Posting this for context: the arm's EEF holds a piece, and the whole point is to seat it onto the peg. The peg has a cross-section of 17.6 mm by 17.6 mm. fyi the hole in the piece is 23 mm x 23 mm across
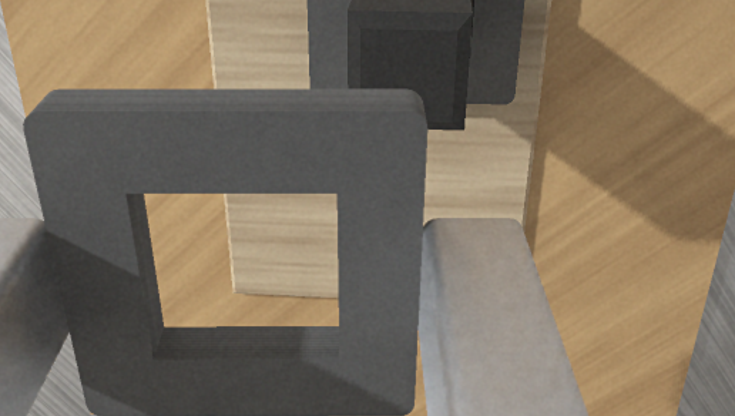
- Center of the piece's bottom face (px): [246, 251]
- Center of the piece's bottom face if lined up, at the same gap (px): [399, 158]
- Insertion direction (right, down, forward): [0.08, -0.50, 0.86]
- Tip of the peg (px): [407, 76]
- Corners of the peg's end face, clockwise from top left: [360, 28], [457, 30], [452, 122], [360, 120]

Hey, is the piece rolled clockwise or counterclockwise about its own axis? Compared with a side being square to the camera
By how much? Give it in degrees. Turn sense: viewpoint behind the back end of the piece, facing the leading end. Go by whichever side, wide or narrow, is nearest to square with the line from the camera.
14° counterclockwise

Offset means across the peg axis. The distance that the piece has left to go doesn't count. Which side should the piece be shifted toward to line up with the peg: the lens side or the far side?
the lens side

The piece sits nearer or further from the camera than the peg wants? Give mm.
Further, 17.4 mm.

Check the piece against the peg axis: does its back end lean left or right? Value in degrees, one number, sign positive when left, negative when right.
-5

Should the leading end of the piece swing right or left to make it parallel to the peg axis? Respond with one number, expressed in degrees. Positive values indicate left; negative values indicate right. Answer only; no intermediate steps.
-5

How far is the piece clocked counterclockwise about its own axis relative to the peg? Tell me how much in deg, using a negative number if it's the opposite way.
0
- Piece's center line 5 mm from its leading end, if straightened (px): [237, 273]
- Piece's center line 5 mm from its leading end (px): [241, 273]
